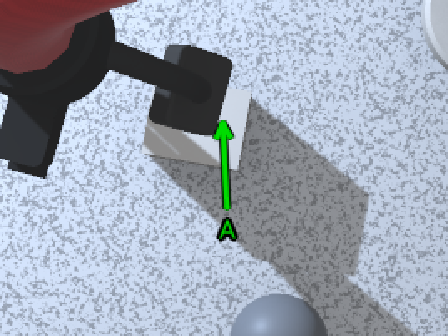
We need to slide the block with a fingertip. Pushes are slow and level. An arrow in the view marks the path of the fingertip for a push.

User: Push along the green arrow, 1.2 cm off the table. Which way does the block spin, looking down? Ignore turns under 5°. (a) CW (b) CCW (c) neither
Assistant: b
